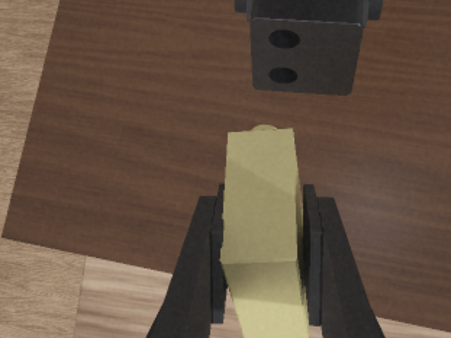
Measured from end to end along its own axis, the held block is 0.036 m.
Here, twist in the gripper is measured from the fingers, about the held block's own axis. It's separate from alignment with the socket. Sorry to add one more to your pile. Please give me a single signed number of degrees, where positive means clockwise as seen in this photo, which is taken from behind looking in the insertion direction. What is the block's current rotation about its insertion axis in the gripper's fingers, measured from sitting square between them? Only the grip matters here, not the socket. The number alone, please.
-6
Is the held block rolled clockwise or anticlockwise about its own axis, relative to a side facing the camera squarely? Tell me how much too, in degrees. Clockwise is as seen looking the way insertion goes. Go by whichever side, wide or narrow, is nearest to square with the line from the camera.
anticlockwise, 6°
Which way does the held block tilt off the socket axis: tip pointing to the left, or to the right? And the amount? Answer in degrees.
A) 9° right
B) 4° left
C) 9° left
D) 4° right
B
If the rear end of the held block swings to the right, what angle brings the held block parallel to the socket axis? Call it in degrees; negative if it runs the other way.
-4
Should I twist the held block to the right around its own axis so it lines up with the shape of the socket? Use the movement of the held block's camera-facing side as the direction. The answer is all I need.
yes
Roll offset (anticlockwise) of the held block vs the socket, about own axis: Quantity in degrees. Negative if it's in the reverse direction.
6
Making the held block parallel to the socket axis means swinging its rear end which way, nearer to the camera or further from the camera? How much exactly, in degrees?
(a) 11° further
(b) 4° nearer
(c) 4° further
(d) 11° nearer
a
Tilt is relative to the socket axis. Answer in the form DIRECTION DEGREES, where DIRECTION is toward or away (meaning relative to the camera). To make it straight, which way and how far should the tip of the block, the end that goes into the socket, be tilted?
toward 11
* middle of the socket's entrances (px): (283, 58)
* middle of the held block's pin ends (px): (268, 154)
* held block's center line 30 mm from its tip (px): (268, 277)
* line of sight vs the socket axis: 54°
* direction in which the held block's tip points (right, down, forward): [0.03, -0.68, 0.74]
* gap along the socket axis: 28.1 mm
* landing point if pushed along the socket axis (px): (277, 56)
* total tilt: 12°
